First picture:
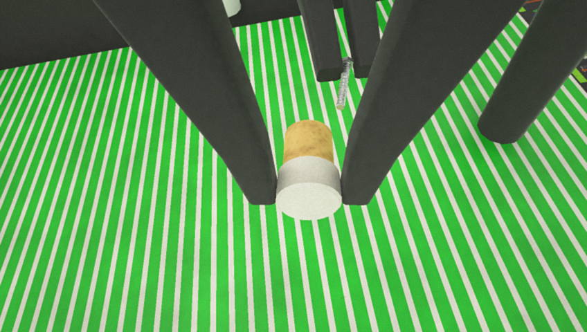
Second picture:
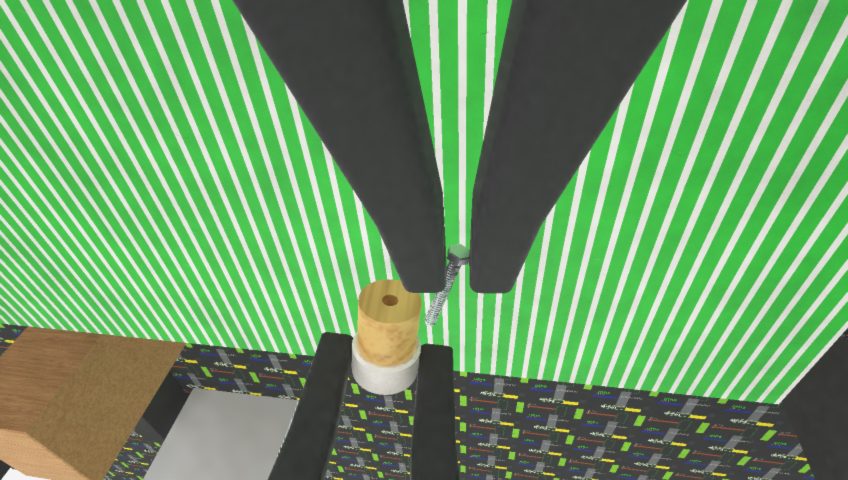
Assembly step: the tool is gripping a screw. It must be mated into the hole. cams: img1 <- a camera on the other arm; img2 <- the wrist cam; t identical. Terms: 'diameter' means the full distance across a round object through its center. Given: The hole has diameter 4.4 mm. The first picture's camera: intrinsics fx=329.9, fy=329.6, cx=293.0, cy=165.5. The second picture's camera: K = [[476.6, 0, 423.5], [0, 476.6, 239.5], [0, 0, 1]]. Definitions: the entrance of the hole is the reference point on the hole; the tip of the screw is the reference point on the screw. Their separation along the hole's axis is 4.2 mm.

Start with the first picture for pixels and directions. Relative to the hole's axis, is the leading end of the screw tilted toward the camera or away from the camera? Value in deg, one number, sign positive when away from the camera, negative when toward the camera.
4
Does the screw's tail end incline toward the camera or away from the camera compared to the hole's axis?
Toward
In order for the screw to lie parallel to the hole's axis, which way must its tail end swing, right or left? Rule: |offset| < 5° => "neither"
Left
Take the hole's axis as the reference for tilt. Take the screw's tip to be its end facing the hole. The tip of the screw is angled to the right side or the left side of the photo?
It is angled to the left side.
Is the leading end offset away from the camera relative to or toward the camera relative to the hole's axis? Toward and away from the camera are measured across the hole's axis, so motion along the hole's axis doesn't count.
Toward
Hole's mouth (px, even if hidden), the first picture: (308, 137)
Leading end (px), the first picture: (340, 107)
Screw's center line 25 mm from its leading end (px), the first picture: (347, 61)
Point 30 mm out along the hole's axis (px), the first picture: (308, 86)
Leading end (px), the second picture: (429, 321)
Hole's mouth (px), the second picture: (390, 300)
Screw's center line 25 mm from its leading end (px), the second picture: (460, 251)
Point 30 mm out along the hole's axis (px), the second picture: (397, 207)
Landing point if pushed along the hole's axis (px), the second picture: (428, 333)
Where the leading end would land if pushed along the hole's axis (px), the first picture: (341, 115)
